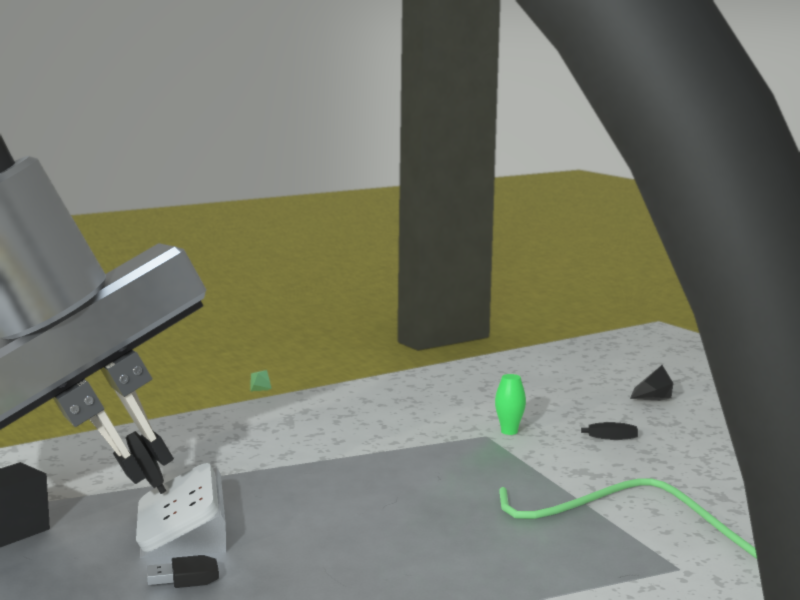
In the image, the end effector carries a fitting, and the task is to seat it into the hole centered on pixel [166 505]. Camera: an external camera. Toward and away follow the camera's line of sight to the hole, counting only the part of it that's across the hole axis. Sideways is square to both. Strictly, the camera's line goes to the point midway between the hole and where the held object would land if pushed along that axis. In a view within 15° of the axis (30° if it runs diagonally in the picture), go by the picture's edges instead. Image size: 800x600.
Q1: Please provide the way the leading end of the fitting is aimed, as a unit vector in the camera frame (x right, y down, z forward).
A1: [0.47, 0.88, 0.10]

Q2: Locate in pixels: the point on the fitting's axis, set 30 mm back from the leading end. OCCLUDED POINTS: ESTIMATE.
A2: (135, 443)

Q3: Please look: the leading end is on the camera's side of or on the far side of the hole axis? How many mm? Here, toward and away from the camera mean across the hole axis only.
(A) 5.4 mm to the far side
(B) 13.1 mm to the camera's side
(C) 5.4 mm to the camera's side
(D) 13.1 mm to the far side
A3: D

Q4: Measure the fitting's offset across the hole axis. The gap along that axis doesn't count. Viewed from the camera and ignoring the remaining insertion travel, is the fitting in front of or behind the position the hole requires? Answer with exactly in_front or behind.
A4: behind

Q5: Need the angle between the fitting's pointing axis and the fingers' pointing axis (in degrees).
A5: 11°

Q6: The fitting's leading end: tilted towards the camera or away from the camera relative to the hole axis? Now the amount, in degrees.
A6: towards, 11°

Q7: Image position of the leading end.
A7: (163, 492)

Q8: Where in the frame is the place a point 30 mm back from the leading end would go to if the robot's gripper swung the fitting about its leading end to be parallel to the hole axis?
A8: (135, 446)

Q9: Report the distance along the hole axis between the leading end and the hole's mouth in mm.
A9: 2.5 mm

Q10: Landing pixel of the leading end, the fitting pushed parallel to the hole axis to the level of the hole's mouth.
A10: (165, 496)

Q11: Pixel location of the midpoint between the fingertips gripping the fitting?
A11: (150, 467)
